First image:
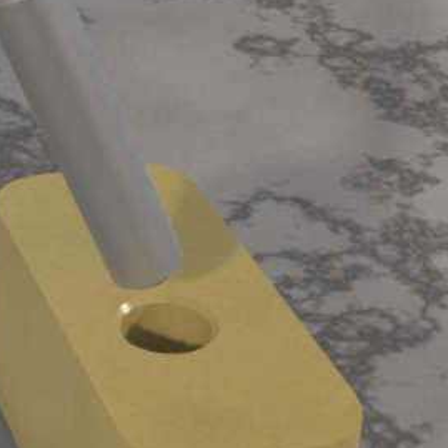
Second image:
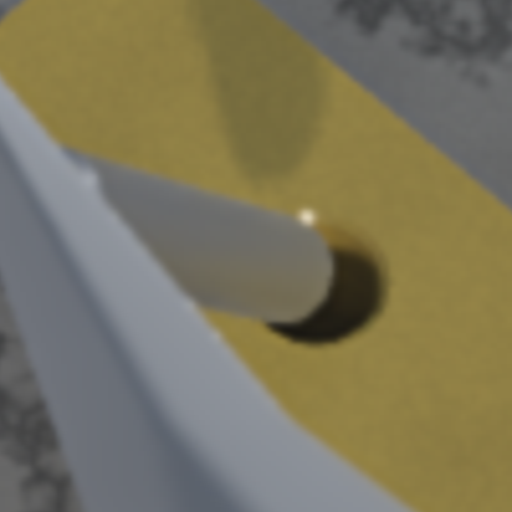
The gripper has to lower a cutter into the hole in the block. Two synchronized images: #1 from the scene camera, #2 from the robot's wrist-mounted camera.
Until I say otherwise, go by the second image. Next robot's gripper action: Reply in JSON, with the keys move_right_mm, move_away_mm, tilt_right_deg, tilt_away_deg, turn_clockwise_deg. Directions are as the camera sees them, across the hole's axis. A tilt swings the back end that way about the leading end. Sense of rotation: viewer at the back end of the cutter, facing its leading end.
{"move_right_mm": 2.2, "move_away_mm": 2.1, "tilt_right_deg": 21, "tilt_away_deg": 11, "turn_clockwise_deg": 0}
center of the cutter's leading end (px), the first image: x=149, y=269
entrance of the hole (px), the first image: x=166, y=323
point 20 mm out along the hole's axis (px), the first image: x=177, y=187
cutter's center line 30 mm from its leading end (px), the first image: x=60, y=74
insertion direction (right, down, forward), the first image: [-0.02, 0.86, 0.50]
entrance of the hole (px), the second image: x=312, y=280
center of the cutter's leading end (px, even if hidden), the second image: x=283, y=270
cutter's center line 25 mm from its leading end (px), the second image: x=154, y=236
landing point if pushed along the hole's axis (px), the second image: x=291, y=306
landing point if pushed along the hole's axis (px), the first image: x=144, y=328

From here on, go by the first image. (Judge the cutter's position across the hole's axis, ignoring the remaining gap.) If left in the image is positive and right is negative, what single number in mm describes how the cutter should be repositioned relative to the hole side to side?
-3 mm

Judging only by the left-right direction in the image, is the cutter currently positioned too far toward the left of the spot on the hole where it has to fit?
Yes
